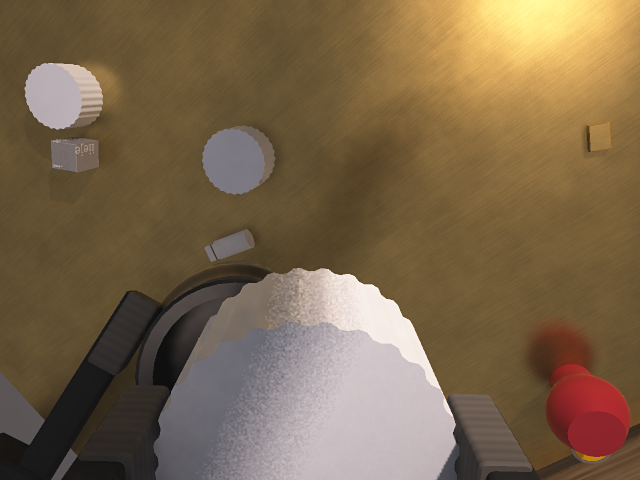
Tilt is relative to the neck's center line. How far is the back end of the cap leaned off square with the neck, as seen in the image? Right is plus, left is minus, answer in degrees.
-8°
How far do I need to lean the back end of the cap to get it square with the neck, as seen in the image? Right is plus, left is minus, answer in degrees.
8°
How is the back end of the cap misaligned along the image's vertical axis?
Tilted down
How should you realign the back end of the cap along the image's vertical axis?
Tilt it up
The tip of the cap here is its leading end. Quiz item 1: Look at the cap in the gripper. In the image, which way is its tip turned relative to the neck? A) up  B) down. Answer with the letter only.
A
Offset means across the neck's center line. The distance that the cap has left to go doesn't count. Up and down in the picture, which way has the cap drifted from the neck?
Up
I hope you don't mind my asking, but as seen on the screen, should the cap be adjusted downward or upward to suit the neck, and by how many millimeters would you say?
Downward, 1.3 mm
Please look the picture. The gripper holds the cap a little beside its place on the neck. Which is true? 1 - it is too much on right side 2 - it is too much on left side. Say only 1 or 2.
1
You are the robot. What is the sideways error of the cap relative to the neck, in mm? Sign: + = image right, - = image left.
+18.6 mm
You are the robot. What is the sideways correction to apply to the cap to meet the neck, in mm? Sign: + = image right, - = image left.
-18.6 mm
